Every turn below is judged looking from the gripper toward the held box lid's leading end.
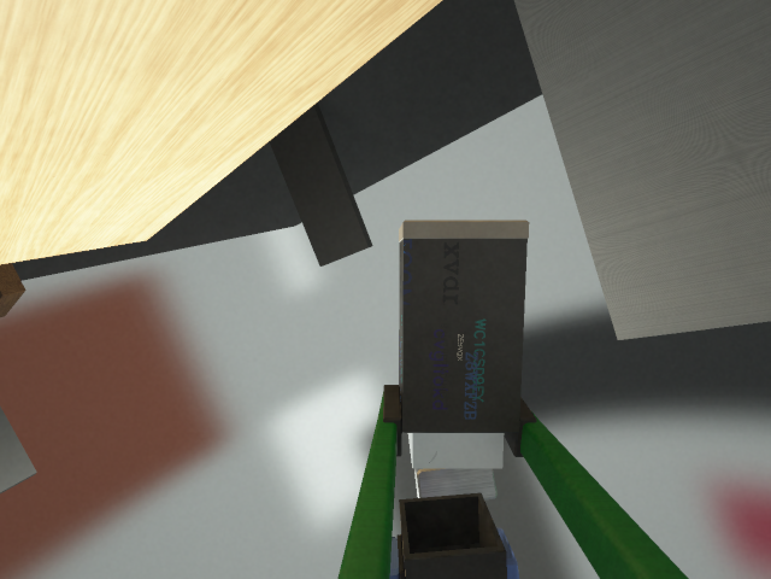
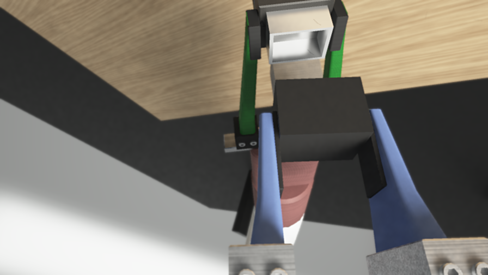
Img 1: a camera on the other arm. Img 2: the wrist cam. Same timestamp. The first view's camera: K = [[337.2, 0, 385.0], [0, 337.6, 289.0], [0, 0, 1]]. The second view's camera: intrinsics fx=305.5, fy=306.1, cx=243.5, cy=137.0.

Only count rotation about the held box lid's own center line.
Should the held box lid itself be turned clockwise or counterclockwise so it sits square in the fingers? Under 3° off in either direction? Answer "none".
none
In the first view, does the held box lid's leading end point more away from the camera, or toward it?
Toward
